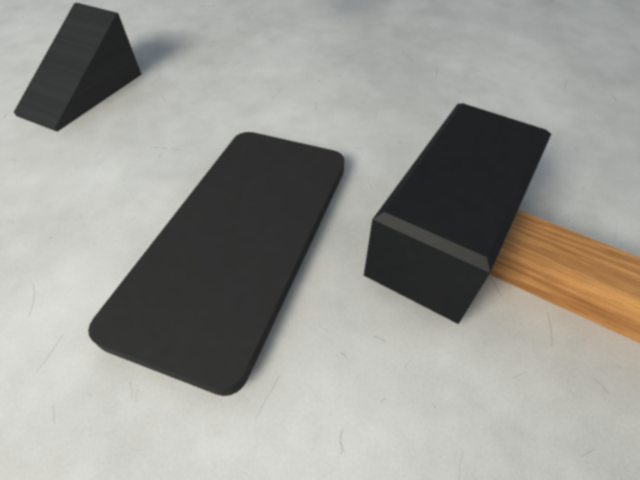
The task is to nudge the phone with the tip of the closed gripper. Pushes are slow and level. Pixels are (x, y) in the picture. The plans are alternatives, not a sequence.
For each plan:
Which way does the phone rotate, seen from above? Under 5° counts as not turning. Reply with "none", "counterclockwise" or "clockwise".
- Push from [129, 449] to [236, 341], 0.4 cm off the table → counterclockwise
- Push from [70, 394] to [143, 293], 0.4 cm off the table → clockwise
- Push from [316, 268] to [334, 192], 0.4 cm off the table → none
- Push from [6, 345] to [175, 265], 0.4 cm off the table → counterclockwise
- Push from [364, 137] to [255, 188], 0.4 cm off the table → counterclockwise
